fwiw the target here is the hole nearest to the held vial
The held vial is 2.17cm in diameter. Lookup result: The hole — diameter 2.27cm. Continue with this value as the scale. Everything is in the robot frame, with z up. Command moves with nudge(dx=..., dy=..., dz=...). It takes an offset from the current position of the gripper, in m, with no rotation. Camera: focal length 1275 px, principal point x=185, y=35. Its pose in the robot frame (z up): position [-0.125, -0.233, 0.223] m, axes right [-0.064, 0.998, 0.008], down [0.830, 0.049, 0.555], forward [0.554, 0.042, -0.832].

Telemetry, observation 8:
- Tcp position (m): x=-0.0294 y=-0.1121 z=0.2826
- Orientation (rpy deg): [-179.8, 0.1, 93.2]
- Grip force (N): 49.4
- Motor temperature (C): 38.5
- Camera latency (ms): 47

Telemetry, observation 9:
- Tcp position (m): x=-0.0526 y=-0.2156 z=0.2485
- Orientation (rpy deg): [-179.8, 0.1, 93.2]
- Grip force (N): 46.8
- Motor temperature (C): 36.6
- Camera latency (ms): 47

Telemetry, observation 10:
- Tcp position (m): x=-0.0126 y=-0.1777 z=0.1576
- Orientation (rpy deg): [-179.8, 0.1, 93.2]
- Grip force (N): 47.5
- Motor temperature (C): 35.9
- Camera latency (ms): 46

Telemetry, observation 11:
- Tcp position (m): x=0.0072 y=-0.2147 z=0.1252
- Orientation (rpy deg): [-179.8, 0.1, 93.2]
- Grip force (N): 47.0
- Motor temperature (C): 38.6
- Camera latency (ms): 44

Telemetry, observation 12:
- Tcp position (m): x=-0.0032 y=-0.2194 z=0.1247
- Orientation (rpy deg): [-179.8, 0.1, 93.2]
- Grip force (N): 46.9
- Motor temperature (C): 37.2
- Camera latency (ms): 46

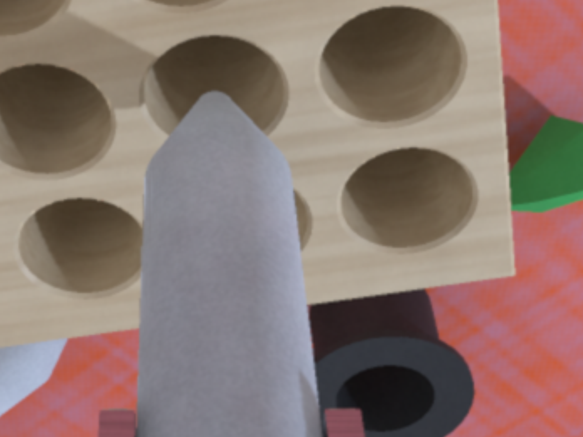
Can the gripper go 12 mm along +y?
nudge(dx=0.0000, dy=0.0120, dz=0.0000)

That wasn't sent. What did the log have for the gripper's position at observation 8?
x=-0.0294 y=-0.1121 z=0.2826

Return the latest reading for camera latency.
46 ms
